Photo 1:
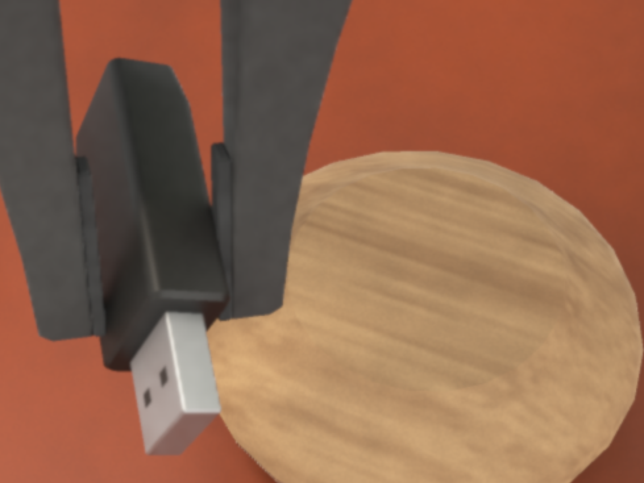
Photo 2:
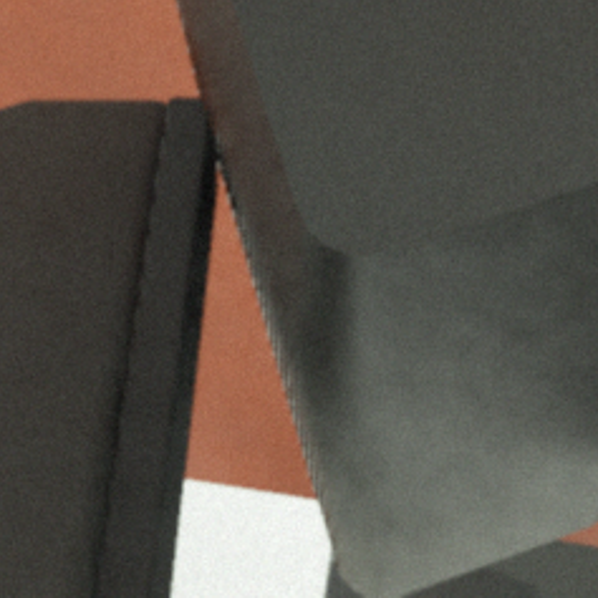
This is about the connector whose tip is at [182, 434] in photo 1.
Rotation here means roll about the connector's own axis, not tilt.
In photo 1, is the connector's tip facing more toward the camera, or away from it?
Toward

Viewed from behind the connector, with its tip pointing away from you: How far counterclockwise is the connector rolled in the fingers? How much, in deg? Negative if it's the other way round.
+19
